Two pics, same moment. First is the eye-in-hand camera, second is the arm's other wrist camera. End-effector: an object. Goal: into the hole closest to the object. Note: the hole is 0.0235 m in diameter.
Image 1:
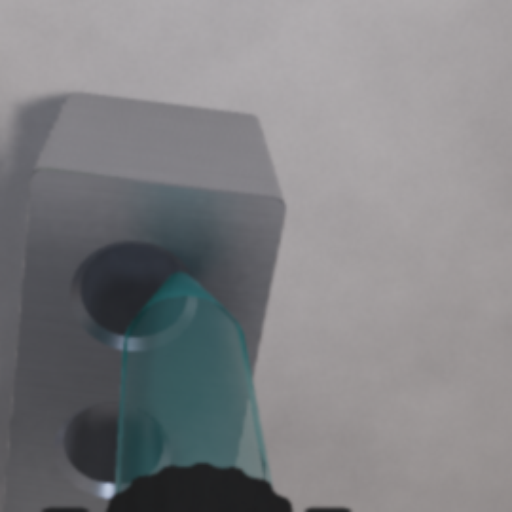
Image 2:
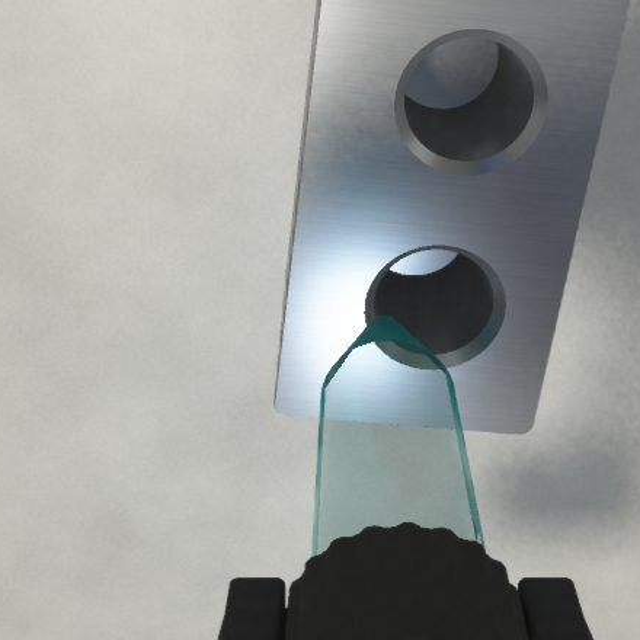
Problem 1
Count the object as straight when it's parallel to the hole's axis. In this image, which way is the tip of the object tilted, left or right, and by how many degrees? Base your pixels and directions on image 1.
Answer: Left, 2 degrees
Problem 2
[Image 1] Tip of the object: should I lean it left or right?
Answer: Right.
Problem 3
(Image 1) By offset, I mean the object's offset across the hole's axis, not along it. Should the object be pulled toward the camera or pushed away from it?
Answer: pushed
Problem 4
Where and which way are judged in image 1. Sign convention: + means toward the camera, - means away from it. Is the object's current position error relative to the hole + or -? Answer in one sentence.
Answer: The error is +.
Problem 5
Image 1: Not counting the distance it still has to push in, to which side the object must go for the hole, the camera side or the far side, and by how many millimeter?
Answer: To the far side, 4 mm.
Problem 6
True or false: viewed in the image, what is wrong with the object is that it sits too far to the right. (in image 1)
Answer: True
